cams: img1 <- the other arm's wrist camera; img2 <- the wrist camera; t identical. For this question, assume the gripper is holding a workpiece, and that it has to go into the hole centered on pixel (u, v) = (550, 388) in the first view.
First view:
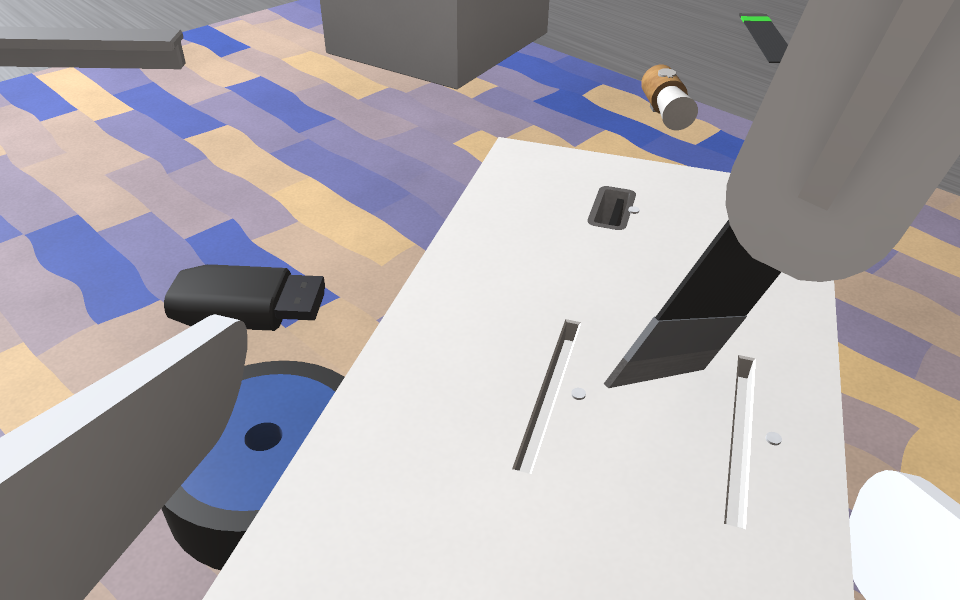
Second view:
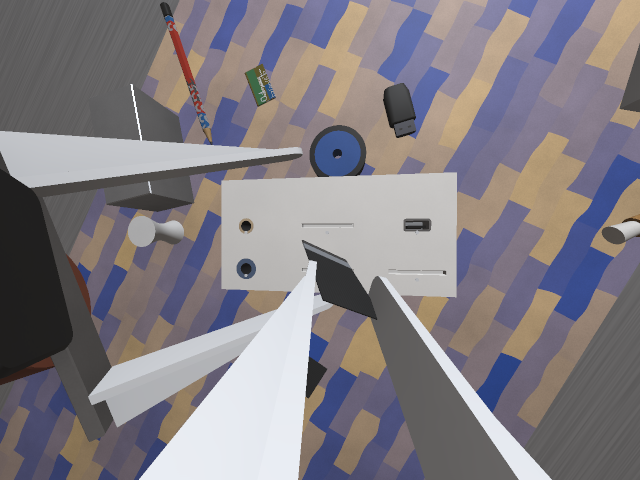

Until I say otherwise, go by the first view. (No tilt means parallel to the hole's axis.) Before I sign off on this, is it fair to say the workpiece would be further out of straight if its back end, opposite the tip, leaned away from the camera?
Yes
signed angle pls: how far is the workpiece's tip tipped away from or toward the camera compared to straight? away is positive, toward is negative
-19.6°
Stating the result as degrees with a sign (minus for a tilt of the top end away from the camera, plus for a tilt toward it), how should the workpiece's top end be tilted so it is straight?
+19.6°
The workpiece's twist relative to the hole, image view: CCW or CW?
CW
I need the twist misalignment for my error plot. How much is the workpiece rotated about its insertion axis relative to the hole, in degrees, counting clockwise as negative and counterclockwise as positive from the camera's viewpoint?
-30.4°
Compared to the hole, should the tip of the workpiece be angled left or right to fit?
Right.
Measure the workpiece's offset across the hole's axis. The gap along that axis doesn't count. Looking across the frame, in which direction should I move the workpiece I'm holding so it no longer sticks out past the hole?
To the left.
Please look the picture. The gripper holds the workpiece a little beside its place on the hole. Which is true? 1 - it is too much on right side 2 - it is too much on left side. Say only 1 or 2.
1
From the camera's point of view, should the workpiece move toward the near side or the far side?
Toward the far side.
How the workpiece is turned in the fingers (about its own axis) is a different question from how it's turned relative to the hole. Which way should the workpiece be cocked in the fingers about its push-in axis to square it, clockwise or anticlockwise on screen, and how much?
anticlockwise, 18.2°
